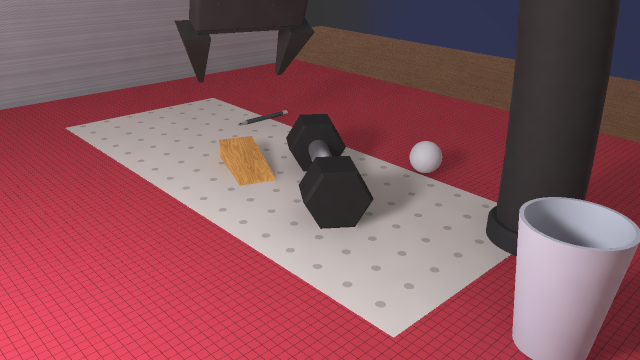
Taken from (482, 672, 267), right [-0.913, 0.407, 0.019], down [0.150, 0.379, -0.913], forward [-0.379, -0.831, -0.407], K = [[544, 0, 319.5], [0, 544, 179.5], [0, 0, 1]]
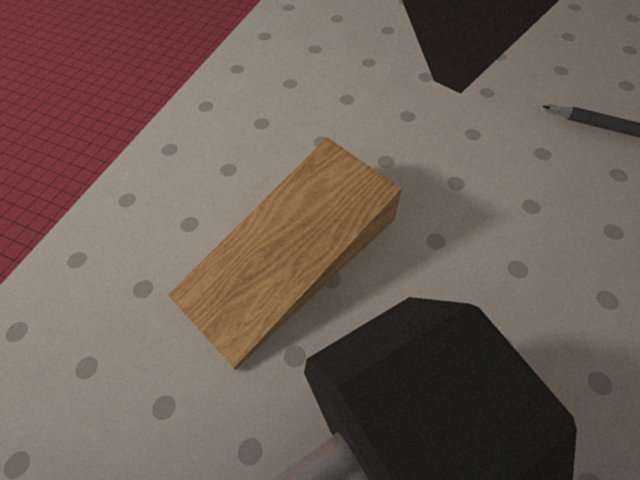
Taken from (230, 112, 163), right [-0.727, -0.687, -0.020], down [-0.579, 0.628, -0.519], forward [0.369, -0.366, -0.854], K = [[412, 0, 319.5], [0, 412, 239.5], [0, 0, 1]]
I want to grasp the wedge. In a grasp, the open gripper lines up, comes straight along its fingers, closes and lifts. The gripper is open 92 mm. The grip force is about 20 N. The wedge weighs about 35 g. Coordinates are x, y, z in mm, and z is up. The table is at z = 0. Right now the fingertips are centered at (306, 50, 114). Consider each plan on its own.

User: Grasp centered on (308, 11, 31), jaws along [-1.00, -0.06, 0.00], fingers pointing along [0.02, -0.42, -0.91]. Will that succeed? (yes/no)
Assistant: no

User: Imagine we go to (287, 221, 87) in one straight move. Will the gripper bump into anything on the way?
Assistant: No.

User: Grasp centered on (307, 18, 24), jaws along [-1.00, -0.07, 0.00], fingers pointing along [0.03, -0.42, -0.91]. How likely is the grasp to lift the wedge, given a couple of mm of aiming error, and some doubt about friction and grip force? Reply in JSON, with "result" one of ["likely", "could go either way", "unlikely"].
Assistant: {"result": "could go either way"}

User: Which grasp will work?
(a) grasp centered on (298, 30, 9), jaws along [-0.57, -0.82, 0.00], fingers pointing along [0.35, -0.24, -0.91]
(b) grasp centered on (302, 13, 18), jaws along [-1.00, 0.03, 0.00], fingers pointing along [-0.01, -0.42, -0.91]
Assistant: (b)
